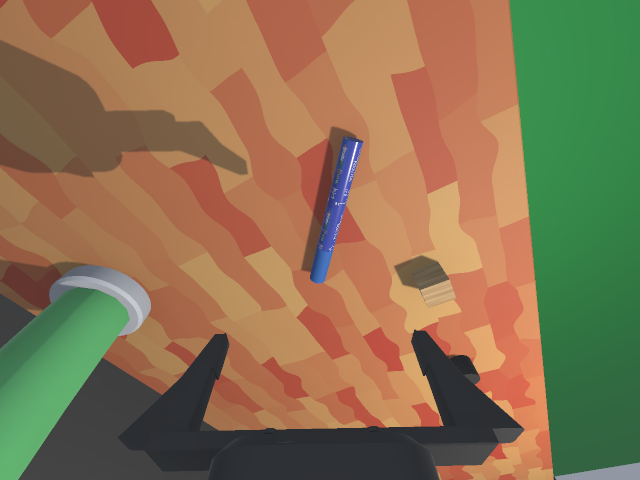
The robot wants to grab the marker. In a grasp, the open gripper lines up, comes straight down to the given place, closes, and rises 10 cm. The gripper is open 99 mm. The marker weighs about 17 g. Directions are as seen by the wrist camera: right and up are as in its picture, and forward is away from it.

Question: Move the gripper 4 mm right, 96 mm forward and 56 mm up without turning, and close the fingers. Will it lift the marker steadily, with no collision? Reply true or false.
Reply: false

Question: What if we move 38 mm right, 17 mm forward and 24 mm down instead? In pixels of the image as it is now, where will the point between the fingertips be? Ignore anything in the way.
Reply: (383, 366)

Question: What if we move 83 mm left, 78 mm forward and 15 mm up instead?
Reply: (220, 284)

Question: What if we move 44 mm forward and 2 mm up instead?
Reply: (320, 310)

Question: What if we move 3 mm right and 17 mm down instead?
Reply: (326, 368)
